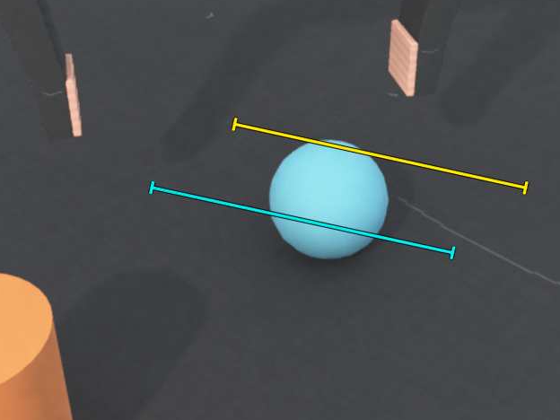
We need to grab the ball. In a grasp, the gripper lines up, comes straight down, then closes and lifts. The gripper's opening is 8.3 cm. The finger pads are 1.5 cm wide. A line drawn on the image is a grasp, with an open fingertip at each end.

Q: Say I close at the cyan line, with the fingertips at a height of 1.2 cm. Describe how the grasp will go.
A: It's held firmly, and lifts cleanly.
